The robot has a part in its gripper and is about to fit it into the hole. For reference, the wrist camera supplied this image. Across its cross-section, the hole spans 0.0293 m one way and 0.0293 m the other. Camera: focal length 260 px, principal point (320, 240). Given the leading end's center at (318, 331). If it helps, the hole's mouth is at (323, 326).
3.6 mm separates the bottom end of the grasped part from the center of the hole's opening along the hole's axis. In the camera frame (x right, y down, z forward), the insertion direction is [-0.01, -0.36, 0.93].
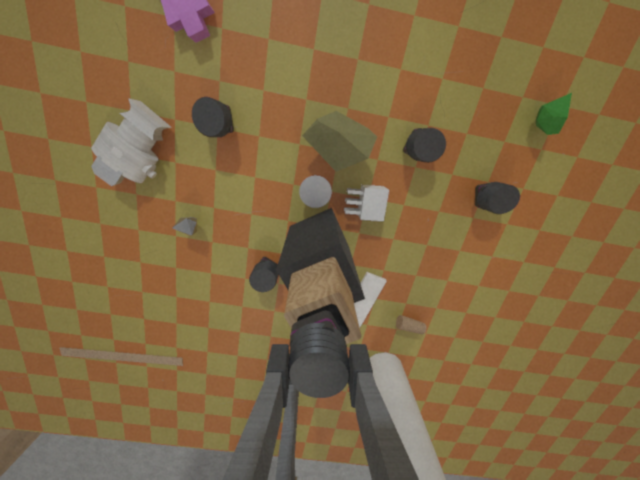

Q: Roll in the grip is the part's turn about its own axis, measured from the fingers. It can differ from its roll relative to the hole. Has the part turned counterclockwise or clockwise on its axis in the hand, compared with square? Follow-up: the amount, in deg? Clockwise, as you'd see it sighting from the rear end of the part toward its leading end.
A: Counterclockwise, 26°

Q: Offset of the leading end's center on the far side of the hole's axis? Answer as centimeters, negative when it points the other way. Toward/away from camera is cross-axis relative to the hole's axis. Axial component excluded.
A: 0.13

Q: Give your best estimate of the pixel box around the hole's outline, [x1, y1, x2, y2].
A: [294, 301, 351, 348]

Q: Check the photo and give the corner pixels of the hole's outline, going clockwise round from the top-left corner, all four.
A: (294, 317), (335, 301), (351, 334), (313, 348)

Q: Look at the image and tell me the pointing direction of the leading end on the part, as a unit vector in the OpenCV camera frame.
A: [-0.02, -0.37, 0.93]

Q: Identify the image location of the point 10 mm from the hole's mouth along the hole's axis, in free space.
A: (324, 336)

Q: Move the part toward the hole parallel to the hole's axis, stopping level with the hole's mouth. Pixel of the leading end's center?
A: (318, 327)
